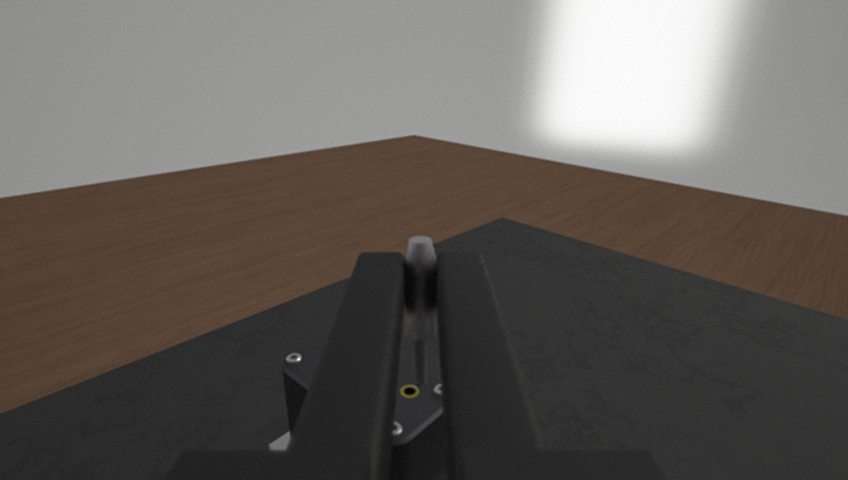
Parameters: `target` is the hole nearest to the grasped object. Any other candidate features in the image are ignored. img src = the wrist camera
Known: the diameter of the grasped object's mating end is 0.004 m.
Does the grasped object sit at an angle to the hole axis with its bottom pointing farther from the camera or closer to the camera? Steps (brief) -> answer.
Bottom at (420, 382)
30 mm back along its center line: (420, 296)
If it were straight, that would be at (422, 298)
The difference has a component of 2.8 px farther from the camera
At about 1.69 px/mm, that's 2.8 / 1.69 = 1.7 mm
Its upper end leans asin(1.7 / 30) = 3° that way, so its bottom points closer to the camera
So: Closer

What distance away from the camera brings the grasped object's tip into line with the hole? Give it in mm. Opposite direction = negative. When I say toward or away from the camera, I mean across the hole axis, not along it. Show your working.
Bottom at (420, 382), hole at (409, 391)
Gap along the axis ≈ 11.3 mm
Pushed straight in, it lands at (420, 410)
Its miss has a component of 19.0 px closer to the camera
Scale that way ≈ 2.1 px/mm
Offset = 19.0 / 2.1 = 9.0 mm
So: 9.0

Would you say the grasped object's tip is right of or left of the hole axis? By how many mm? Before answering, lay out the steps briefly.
Bottom at (420, 382), hole at (409, 391)
Gap along the axis ≈ 11.3 mm
Pushed straight in, it lands at (420, 410)
Its miss has a component of 10.7 px right
Scale that way ≈ 3.0 px/mm
Offset = 10.7 / 3.0 = 3.6 mm
So: 3.6 mm right

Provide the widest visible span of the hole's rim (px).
13

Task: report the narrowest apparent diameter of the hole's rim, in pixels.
9

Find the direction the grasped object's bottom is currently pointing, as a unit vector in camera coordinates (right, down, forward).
[0.00, 0.94, 0.33]

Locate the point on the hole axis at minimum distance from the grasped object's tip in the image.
(410, 364)
